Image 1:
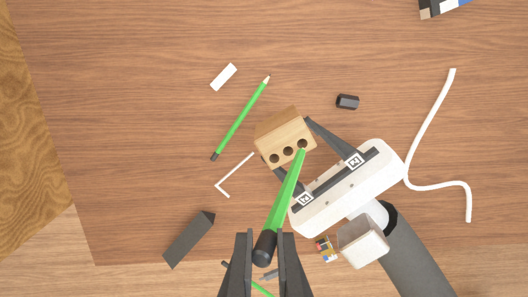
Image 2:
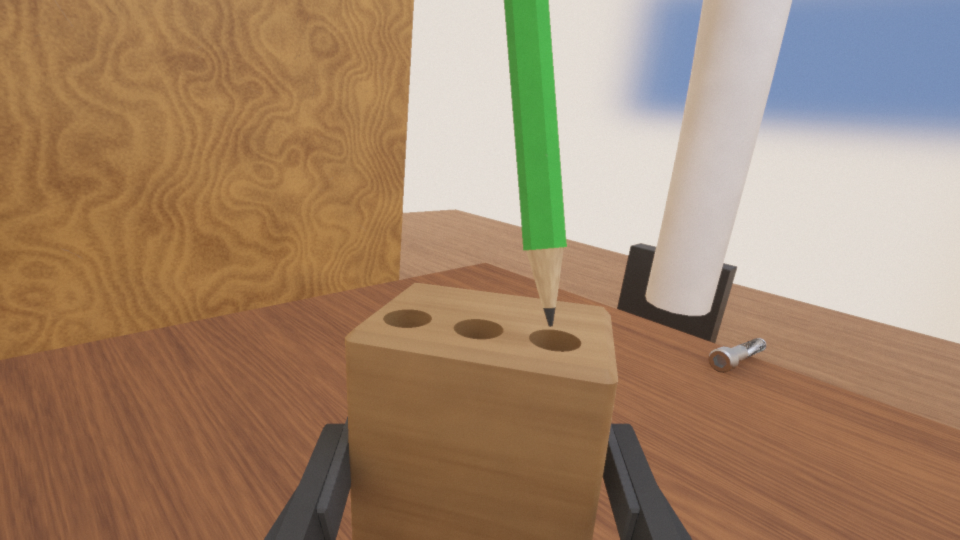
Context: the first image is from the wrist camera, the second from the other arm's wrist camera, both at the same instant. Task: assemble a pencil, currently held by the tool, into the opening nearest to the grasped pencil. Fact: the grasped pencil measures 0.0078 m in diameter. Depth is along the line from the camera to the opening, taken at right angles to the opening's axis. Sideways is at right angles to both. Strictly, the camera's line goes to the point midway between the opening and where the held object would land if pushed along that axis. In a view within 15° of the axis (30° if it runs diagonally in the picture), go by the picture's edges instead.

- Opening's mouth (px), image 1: (302, 143)
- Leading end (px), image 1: (303, 147)
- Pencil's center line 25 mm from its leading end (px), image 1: (299, 156)
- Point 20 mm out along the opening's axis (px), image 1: (305, 151)
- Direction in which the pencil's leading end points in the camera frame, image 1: [0.26, -0.29, 0.92]
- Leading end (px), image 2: (550, 326)
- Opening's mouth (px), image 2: (554, 339)
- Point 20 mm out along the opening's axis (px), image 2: (566, 234)
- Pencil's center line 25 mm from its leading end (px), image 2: (540, 186)
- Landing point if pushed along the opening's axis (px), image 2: (548, 344)
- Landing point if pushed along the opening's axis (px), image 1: (302, 146)

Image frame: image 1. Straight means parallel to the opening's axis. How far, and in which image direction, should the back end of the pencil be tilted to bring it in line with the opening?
12° to the right

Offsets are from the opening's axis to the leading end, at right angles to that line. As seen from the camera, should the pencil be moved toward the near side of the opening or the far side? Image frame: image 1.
near

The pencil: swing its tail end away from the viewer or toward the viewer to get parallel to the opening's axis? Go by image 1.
Away

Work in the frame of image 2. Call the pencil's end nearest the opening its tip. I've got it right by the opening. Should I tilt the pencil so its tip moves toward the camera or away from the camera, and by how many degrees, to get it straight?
Tip away from the camera, 12°

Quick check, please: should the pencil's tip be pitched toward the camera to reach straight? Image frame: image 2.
No
